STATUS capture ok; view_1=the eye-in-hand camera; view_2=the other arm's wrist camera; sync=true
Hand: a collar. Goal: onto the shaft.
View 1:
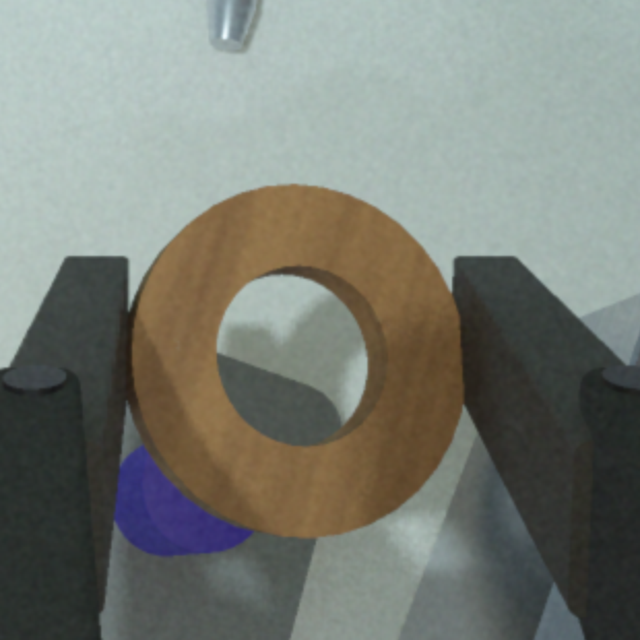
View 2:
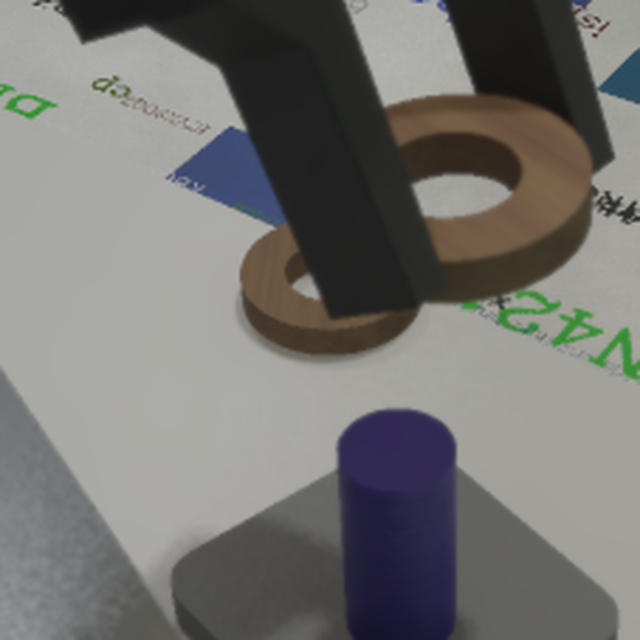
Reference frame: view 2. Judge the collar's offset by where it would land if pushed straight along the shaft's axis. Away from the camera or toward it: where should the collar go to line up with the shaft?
Away from it

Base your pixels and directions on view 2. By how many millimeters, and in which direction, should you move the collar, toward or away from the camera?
5.2 mm away from the camera

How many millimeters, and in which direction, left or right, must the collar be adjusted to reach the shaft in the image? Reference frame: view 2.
7.6 mm, left

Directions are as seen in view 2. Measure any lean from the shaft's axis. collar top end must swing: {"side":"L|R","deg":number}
{"side":"R","deg":3}
